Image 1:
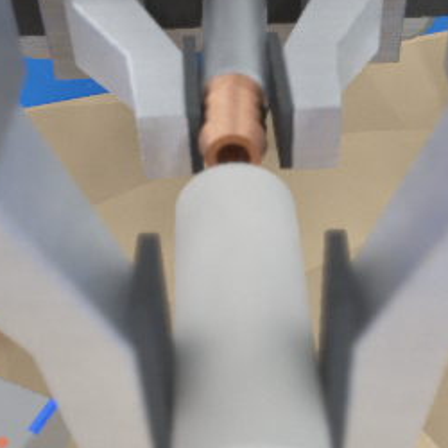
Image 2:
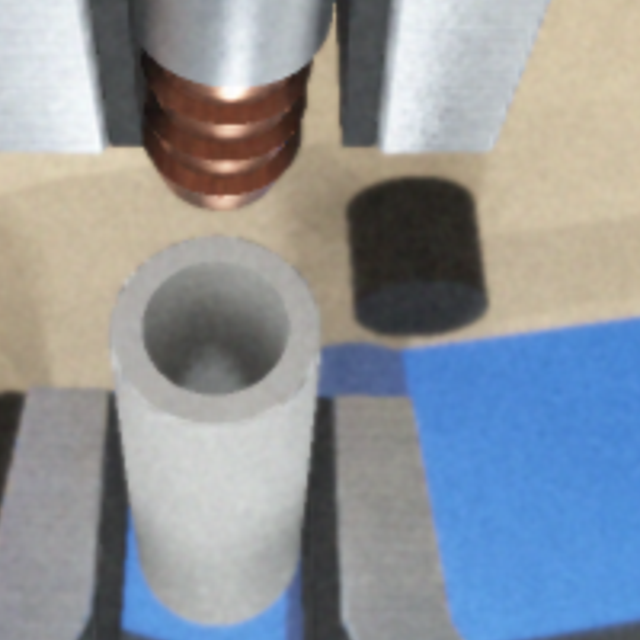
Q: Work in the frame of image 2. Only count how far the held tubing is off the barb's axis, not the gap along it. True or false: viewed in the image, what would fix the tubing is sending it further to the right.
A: False

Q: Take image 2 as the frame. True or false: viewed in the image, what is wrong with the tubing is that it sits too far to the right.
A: True

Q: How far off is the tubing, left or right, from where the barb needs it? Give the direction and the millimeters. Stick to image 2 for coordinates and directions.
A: 0.7 mm right

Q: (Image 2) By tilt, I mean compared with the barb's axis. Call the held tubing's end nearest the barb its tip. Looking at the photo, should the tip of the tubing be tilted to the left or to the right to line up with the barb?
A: To the right.

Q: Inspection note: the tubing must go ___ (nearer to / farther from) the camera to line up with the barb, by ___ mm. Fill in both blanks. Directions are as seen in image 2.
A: Farther from, 3.0 mm

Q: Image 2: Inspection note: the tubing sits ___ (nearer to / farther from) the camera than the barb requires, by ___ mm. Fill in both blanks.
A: Nearer to, 3.0 mm

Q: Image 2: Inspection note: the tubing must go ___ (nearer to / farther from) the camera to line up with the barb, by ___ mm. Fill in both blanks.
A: Farther from, 3.0 mm
